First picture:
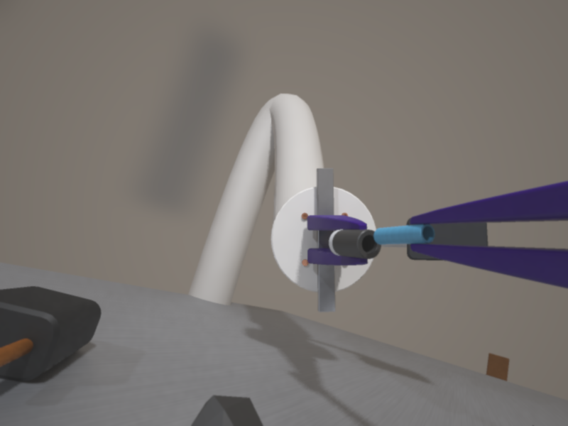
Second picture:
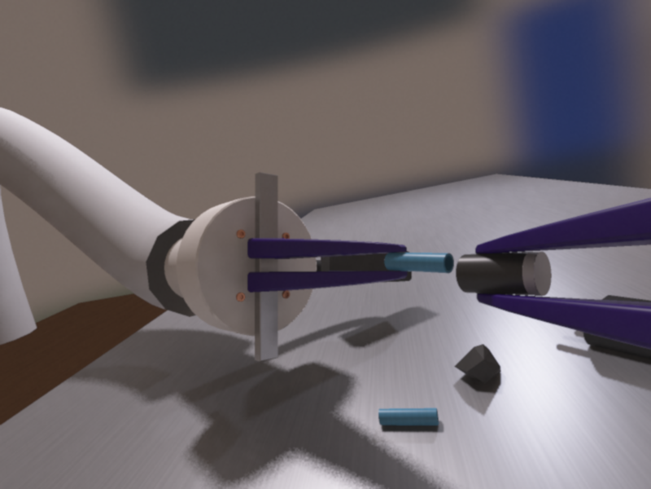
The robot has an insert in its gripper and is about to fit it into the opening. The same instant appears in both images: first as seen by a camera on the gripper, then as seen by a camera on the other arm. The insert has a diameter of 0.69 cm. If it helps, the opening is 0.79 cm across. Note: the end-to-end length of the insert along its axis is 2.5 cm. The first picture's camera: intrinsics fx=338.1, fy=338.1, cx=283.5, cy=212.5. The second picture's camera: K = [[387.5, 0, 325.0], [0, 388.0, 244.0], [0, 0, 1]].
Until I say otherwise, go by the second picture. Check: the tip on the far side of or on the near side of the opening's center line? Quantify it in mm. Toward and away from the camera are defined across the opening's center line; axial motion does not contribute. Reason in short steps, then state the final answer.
The second picture: tip at [448, 263], opening at [465, 273]
The first picture: tip at [380, 236], opening at [369, 244]
Let g be the gap along the axis, d the offset away from the second picture's camera, and s the offset downward in the second picture
s ≈ -3.5 mm
In the second picture it looks 5.2 mm out along the axis: 0.87 g - 0.49 d - 0.01 s = 5.2
In the first picture it looks 4.2 mm out along the axis: 0.59 g - 0.8 d + 0.04 s = 4.2
Solving: g = 4.9 mm, d = -1.8 mm
So: Near side, 1.8 mm

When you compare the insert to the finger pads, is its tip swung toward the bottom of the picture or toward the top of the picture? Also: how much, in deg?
Down, 3°
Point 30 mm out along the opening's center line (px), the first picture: [422, 247]
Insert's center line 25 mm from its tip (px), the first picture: [427, 233]
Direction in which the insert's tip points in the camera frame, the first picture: [-0.39, 0.10, 0.91]
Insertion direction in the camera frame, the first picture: [-0.38, 0.05, 0.92]
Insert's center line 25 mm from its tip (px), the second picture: [390, 261]
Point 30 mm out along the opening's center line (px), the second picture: [394, 273]
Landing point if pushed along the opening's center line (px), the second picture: [462, 262]
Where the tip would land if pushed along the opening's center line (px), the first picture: [373, 236]

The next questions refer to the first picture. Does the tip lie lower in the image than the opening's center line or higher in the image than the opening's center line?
Higher

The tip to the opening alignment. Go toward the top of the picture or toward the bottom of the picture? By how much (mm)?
Down, 3.5 mm
